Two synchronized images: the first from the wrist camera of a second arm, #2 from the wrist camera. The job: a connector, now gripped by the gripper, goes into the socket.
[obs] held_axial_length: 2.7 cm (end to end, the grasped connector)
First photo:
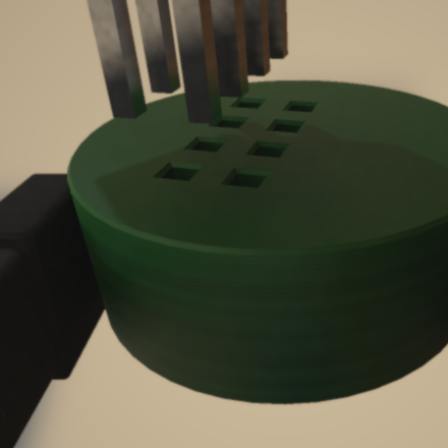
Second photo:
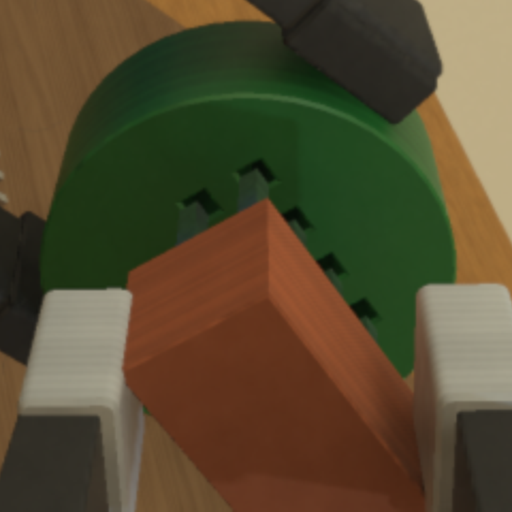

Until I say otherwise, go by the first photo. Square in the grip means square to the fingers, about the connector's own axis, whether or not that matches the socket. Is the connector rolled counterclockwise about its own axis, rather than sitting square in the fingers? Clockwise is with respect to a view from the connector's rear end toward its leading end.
Yes
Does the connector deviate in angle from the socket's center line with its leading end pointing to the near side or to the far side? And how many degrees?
0 deg
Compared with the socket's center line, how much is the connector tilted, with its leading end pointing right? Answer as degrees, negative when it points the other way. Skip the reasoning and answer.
0
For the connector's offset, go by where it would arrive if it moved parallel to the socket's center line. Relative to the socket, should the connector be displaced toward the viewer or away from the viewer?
Away from the viewer
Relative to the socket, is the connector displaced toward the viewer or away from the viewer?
Toward the viewer
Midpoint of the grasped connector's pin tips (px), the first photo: x=213, y=81
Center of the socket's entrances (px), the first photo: x=247, y=134
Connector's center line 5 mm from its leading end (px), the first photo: x=208, y=34
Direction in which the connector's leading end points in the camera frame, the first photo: [0.03, 0.81, 0.58]
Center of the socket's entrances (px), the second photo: x=281, y=262
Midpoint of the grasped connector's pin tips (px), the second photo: x=280, y=271
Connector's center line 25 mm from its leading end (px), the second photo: x=285, y=432
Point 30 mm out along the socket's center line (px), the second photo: x=286, y=448
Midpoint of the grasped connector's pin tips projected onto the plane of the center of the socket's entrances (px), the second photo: x=278, y=232
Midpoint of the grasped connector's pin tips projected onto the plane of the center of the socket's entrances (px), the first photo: x=220, y=145
